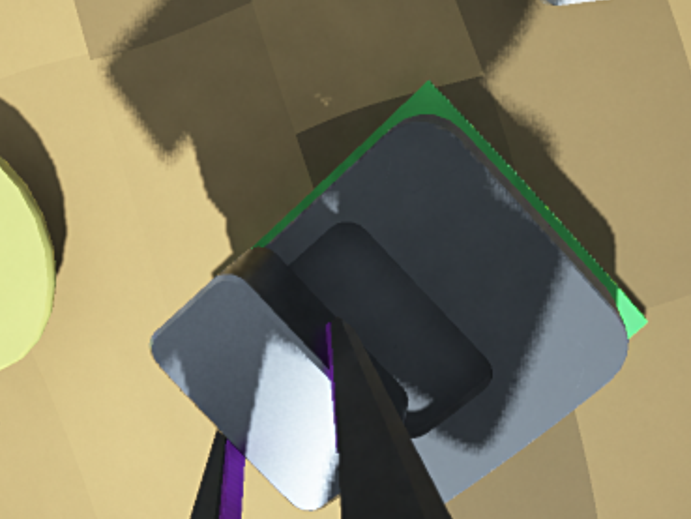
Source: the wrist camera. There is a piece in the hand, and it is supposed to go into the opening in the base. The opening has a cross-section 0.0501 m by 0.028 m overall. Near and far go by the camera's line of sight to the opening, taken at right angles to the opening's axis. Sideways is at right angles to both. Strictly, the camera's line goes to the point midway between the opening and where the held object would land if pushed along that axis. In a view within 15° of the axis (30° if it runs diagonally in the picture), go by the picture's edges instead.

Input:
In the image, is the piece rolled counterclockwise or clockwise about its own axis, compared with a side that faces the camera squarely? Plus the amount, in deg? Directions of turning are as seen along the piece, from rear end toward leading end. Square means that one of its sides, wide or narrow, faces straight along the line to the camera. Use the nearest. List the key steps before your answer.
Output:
Across its leading end, its midline runs from [223, 278] to [369, 432]
Square to the camera, that would run from [206, 299] to [389, 413]
So it's rolled about 16° clockwise
Answer: 16° clockwise

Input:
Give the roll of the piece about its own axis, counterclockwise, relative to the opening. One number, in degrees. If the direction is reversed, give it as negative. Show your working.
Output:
Across its leading end, its midline runs from [223, 278] to [369, 432]
Matched to the opening, that would run from [223, 278] to [369, 432]
So it's rolled about 0°
Answer: 0

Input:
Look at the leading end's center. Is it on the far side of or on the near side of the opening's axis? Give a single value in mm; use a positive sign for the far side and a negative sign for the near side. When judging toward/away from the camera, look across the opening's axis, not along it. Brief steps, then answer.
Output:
Leading end at [297, 357], opening at [380, 334]
Gap along the axis ≈ 7.1 mm
Pushed straight in, it lands at [304, 345]
Its miss has a component of 43.9 px to the far side
Scale that way ≈ 4.1 px/mm
Offset = 43.9 / 4.1 = 10.7 mm
Answer: 10.7
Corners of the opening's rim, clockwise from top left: [259, 291], [348, 211], [502, 375], [408, 447]
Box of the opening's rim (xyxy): [259, 211, 502, 447]
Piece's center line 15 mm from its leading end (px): [278, 385]
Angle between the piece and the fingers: 19°
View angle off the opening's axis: 22°
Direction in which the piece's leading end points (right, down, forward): [0.27, -0.08, 0.96]
